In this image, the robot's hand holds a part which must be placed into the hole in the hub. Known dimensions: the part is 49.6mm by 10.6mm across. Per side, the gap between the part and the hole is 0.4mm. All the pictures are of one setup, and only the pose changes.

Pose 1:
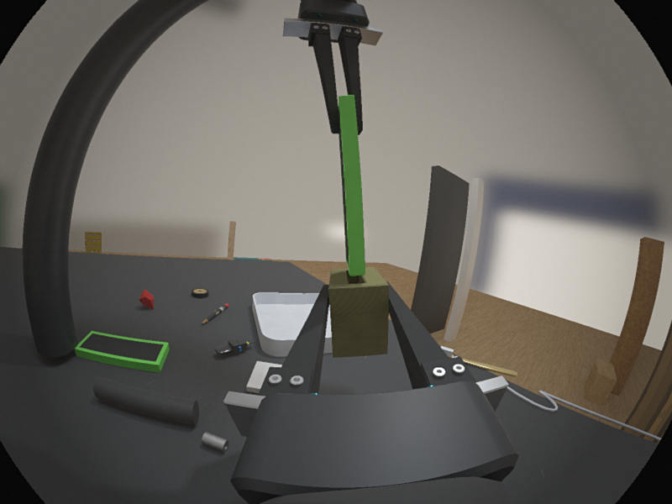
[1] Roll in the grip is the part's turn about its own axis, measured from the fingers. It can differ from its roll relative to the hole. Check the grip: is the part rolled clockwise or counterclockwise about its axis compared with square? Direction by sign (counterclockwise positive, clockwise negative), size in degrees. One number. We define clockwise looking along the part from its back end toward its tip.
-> -13

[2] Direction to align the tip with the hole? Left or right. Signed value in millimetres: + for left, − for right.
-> 0.2
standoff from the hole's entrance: 6.7 mm

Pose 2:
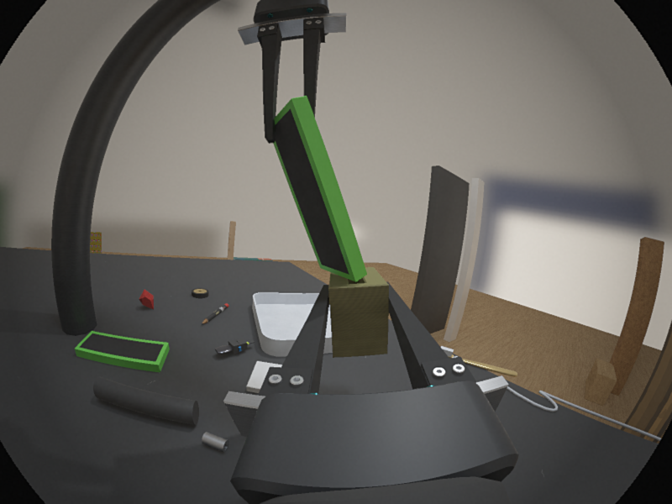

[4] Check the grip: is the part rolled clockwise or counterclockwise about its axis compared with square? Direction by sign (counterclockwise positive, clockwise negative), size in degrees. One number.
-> 34

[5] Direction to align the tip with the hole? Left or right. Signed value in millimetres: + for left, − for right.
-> -9.7
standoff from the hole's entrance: 4.1 mm

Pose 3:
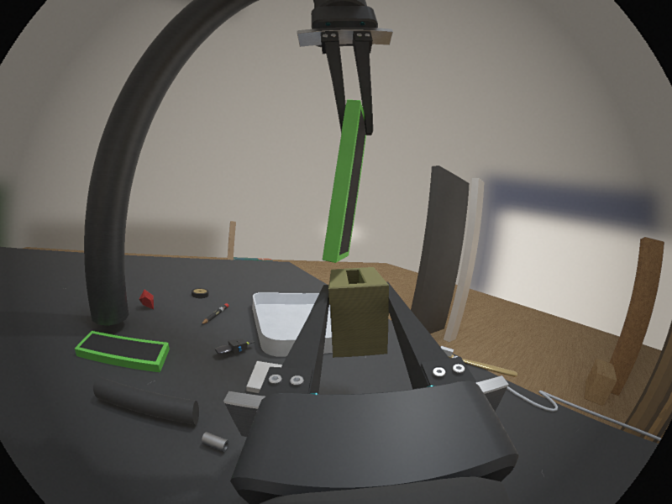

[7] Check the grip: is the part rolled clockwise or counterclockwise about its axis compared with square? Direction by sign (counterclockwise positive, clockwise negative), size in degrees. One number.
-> -13

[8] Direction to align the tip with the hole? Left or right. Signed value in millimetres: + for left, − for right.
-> -13.3
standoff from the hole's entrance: 13.0 mm

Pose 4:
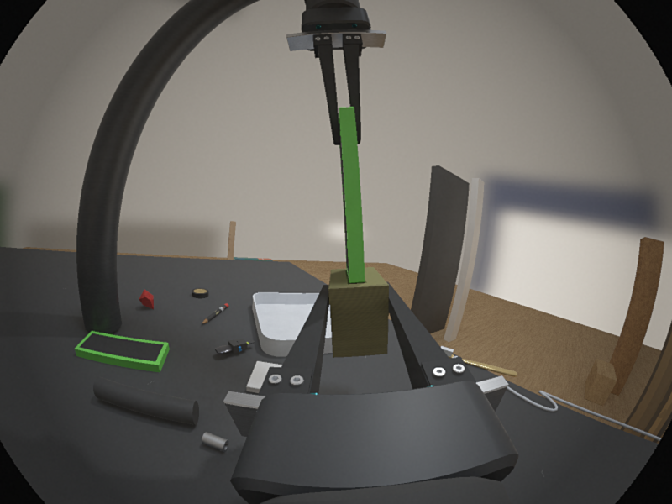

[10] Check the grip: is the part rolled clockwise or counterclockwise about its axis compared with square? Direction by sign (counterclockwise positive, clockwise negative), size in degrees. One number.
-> 0

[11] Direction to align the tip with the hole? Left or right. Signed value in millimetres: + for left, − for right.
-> 0.0
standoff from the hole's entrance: 0.1 mm

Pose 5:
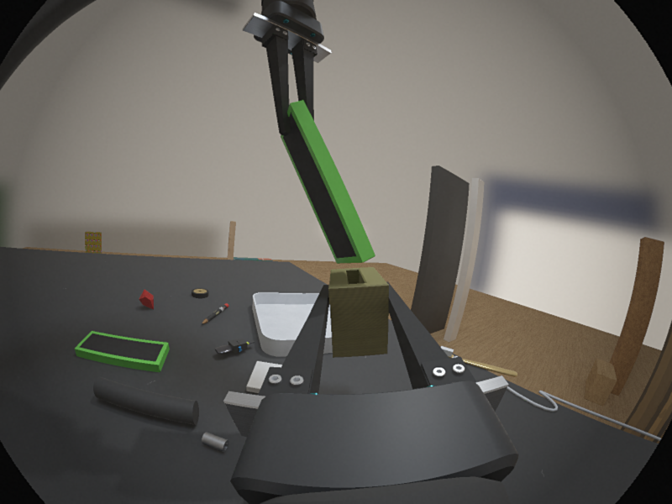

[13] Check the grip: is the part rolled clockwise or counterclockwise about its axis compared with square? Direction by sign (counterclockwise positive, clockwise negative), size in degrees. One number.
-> -27

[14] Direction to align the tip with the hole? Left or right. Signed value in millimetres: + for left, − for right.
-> 0.2
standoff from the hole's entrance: 12.3 mm

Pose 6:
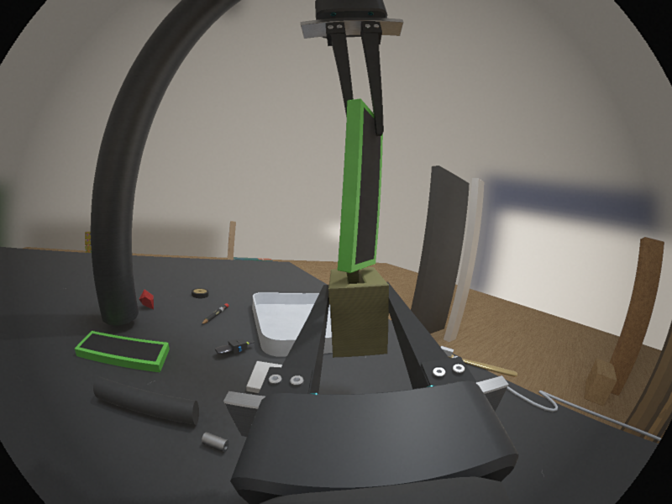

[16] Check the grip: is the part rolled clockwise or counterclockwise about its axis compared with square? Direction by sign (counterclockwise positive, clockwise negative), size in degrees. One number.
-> -26

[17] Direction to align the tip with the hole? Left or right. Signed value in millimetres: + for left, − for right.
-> 3.4
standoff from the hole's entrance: 6.6 mm

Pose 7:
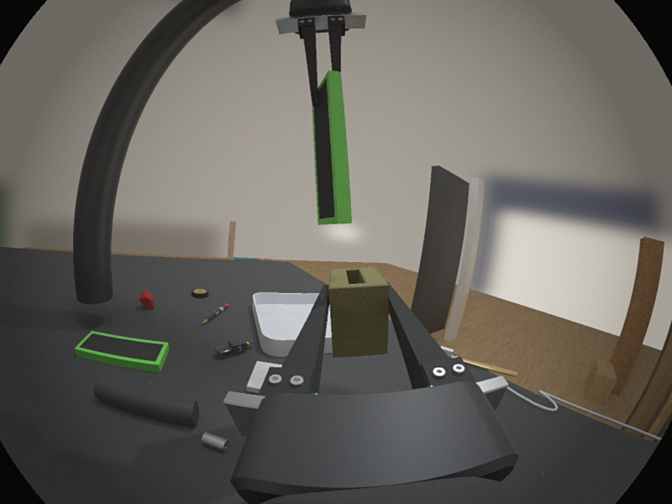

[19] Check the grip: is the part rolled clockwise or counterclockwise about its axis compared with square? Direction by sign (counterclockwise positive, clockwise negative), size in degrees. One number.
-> 21

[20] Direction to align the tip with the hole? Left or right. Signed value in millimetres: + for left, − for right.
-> -14.8
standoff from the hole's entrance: 40.4 mm

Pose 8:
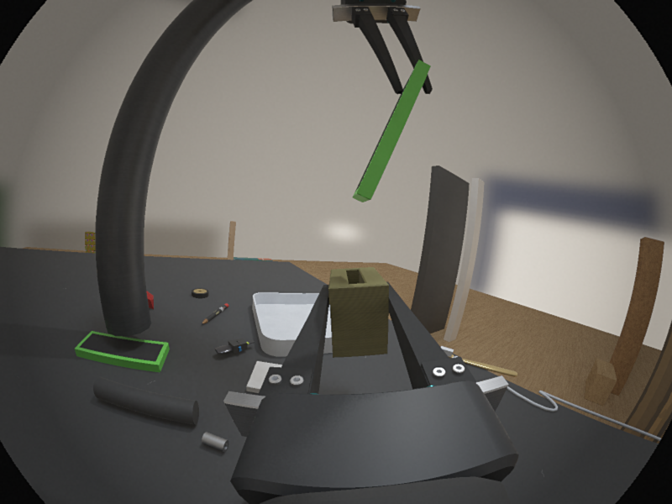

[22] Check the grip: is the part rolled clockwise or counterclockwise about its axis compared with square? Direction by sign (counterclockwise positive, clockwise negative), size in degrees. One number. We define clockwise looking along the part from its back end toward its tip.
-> -1

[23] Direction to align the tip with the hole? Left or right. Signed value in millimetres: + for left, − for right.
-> 7.2
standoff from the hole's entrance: 58.8 mm
